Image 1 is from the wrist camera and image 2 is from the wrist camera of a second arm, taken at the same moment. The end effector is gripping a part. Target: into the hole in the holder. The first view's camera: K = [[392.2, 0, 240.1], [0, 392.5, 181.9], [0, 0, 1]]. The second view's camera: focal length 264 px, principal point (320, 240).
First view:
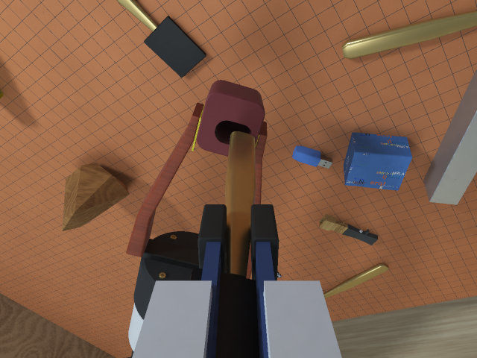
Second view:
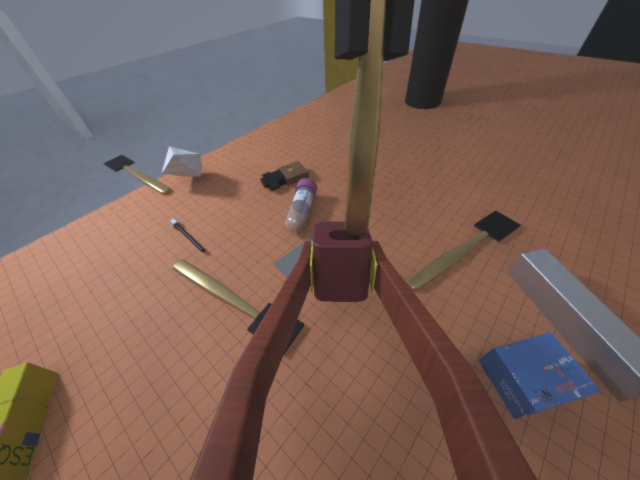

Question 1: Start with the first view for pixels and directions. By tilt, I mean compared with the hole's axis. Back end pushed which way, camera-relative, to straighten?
Toward the camera.
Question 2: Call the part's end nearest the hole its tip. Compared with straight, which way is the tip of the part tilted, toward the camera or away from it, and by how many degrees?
Toward the camera, 7°
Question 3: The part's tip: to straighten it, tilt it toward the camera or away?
Away, by 7°.
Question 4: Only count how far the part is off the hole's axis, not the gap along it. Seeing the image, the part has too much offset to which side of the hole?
The right
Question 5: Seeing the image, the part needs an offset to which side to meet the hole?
The left
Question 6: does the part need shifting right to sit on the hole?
no
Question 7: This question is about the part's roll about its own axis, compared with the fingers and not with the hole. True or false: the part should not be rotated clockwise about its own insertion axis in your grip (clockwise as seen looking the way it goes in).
True
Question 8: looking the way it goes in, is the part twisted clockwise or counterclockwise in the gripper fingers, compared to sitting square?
clockwise
